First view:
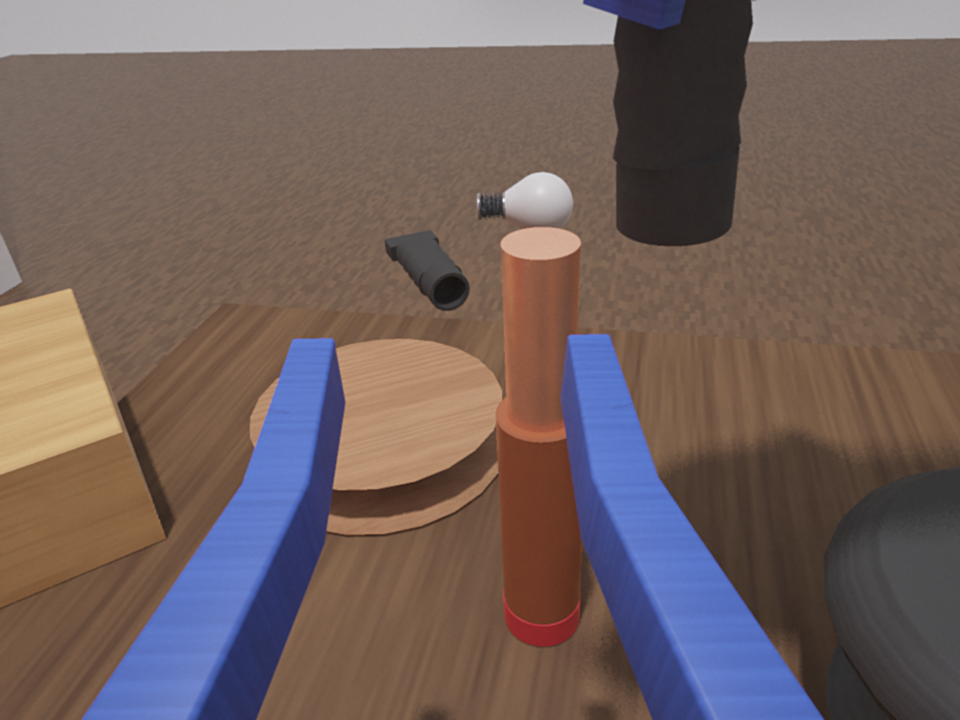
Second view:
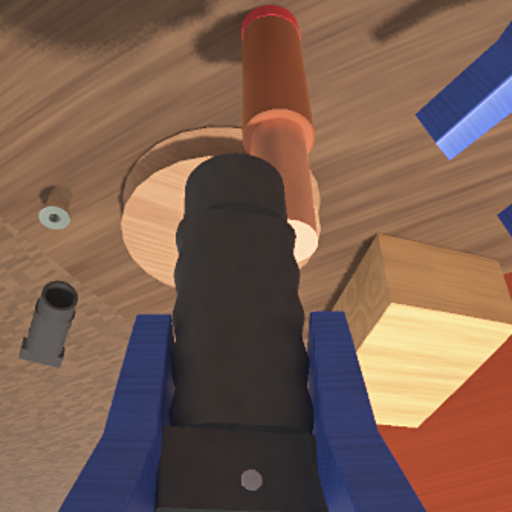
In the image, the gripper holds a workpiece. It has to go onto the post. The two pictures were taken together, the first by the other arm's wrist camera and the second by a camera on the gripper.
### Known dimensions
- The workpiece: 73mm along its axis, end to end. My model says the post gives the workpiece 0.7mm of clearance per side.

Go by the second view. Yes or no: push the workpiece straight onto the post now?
No. Tilt the workpiece's rear end 2 degrees closer to the camera, pivoting on its leading end. Move the workpiece 12 mm right and 23 mm farther from the camera. Then push it straight on.
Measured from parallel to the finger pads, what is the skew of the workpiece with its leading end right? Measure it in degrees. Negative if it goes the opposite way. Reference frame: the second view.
-2
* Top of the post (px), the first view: (540, 242)
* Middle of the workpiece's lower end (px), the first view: (672, 224)
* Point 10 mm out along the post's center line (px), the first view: (540, 196)
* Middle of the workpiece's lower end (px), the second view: (234, 189)
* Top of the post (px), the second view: (285, 242)
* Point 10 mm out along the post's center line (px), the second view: (287, 272)
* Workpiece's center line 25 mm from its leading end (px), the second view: (237, 278)
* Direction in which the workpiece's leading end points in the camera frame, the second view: [-0.05, -0.85, 0.53]
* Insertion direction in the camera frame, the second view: [-0.02, -0.83, 0.56]
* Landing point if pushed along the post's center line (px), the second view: (234, 174)
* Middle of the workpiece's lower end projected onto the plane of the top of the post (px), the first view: (670, 249)
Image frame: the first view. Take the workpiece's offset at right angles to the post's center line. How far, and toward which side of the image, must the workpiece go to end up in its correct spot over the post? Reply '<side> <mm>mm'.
left 26mm
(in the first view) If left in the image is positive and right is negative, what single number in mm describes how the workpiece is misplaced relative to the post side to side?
-26 mm
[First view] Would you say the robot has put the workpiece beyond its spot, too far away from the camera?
No
